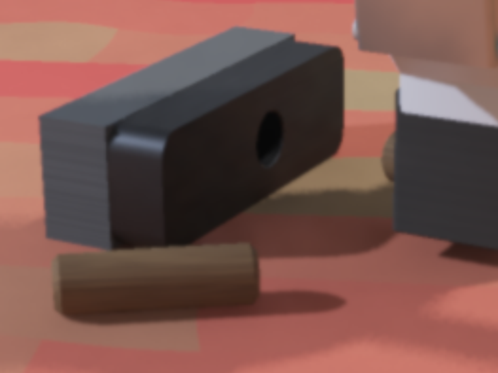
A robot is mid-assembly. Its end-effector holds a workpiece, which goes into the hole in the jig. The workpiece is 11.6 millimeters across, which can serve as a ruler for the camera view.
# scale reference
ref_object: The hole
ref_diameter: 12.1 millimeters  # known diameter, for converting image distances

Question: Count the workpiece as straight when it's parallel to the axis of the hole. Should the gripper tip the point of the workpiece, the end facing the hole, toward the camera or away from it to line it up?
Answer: Toward the camera

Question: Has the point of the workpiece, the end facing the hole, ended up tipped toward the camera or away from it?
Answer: Away from it

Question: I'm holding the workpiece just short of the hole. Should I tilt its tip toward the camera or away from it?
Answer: Toward the camera.

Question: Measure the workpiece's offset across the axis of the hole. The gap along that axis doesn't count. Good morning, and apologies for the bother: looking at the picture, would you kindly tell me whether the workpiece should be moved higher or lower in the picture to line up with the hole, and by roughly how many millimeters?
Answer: Lower, by 1.0 mm

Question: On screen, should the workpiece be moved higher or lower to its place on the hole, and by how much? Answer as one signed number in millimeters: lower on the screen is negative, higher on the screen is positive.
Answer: -1.0 mm

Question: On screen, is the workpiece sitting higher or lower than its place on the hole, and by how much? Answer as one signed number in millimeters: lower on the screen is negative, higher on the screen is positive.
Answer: +1.0 mm
